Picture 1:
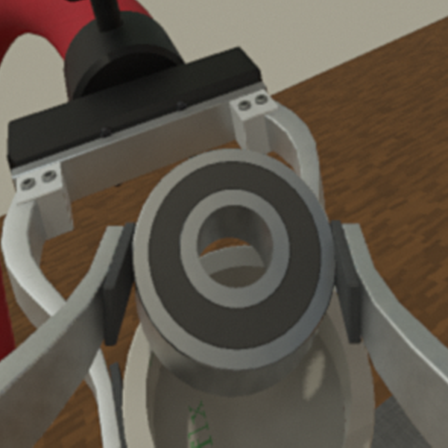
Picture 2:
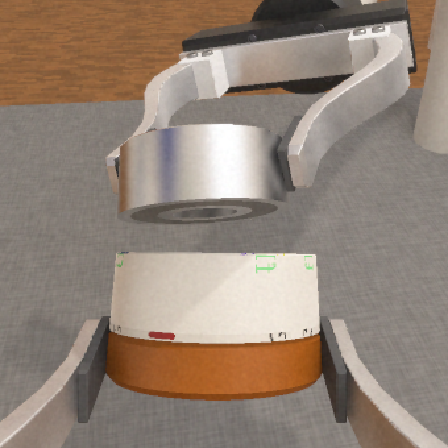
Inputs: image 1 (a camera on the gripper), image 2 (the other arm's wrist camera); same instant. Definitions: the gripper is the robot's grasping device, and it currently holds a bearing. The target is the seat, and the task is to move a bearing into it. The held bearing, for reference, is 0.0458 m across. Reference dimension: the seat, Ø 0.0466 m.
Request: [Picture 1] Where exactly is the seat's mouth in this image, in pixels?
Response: (247,377)
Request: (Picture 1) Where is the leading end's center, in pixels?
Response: (230,275)
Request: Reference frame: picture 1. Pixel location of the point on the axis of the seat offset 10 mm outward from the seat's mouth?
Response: (247,361)
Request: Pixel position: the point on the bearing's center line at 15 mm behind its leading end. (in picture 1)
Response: (234,249)
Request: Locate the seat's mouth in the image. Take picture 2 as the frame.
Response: (216,253)
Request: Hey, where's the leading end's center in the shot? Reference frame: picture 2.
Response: (204,213)
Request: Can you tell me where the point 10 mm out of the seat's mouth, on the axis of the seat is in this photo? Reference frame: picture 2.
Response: (217,216)
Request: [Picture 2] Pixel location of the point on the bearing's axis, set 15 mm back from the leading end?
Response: (202,157)
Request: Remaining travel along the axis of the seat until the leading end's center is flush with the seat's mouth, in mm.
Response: 10 mm
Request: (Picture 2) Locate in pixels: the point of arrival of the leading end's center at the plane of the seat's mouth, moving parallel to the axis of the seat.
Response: (203,252)
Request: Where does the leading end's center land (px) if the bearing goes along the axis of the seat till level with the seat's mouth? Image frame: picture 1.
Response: (231,292)
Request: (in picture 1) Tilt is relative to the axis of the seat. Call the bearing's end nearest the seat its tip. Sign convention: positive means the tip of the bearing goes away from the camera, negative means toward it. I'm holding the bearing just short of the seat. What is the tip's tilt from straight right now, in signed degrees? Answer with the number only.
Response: 2.2
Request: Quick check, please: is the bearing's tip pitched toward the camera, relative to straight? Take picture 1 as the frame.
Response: No
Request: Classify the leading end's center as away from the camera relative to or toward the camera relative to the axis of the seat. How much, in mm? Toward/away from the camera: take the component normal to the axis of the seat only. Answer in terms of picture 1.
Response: away, 17 mm
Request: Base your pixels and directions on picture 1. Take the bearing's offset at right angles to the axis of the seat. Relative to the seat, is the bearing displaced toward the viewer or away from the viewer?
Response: Away from the viewer
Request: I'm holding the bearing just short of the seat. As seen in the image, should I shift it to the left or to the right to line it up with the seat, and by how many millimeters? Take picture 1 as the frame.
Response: To the right, 3 mm
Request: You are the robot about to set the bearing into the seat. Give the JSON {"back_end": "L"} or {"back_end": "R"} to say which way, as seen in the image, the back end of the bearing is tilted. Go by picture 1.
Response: {"back_end": "R"}
